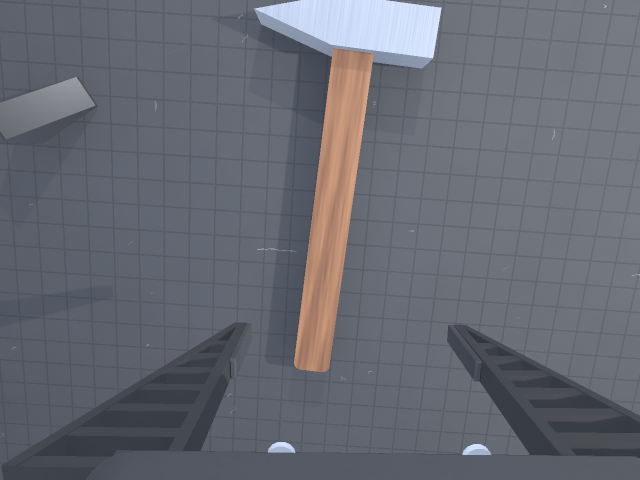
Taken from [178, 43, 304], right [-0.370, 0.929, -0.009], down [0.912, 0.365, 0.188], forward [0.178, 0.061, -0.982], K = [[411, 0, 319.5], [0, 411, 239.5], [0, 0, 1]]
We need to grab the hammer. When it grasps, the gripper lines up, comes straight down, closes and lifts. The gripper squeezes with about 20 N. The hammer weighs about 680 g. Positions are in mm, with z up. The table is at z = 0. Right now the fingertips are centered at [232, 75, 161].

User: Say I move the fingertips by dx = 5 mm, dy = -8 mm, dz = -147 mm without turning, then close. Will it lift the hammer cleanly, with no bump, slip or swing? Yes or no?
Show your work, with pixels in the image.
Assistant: Open fingertips: [274, 250] and [374, 251]
Their height above the table: 15 mm
Way in: clear.
The fingers overlap it by 7 mm from their tips.
Width at the pads: 26 mm
Once gripped, the pads press on it about 5° from head-on.
Weight: about 680 g
Center of mass: [357, 54], 135 mm horizontally from the middle of where it's gripped
That's more twist than the pads can resist.
Answer: No

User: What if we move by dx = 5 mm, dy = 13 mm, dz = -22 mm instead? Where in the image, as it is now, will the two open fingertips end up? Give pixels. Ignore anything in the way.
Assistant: [285, 329] and [454, 331]

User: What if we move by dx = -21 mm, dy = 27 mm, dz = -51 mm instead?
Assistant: [336, 270] and [484, 271]

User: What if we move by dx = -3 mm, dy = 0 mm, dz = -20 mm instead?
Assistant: [263, 304] and [436, 306]

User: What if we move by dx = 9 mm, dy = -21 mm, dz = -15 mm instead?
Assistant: [203, 318] and [380, 320]

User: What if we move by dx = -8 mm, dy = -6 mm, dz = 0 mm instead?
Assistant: [242, 306] and [439, 308]

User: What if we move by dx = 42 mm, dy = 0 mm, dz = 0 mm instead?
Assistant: [215, 425] and [401, 427]

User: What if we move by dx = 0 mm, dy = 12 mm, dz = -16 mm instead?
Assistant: [287, 326] and [463, 327]
